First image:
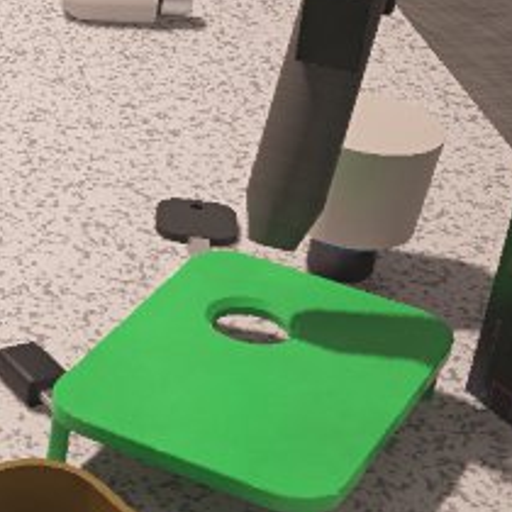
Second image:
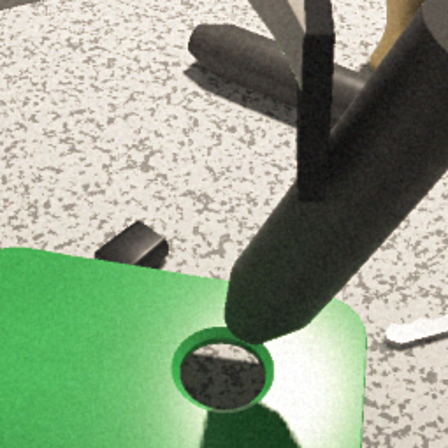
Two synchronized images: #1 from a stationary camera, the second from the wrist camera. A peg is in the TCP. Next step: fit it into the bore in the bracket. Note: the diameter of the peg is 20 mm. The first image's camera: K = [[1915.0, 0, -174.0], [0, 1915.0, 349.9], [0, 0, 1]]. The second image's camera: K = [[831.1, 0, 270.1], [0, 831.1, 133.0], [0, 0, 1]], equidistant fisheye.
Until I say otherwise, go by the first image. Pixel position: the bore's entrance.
(252, 320)

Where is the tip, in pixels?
(271, 245)

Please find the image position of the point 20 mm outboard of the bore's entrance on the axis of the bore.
(265, 252)

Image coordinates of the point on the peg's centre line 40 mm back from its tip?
(316, 92)

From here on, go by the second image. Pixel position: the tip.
(249, 320)

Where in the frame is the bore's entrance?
(223, 368)

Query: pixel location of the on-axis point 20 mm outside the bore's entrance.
(227, 318)

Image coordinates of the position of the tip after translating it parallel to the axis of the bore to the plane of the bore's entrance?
(243, 370)

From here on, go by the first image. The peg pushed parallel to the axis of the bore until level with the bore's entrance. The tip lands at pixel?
(258, 312)

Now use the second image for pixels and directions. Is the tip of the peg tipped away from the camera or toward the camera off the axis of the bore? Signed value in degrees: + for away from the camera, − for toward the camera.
0

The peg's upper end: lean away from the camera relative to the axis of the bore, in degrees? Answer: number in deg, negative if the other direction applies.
0

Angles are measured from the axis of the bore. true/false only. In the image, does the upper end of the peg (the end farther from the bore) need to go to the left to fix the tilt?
true

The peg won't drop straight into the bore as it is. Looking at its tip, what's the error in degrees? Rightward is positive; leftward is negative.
-21°

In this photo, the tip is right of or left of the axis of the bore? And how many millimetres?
Right, 4.7 mm

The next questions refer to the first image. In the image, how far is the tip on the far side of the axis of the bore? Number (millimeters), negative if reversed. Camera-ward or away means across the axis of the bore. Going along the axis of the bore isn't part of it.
4.6
